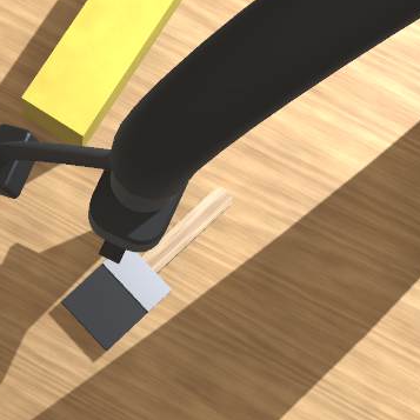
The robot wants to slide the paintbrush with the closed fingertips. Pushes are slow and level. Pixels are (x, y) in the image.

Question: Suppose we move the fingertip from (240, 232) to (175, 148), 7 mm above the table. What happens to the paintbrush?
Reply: It slides, and turns counterclockwise by about 30° (seen from above).
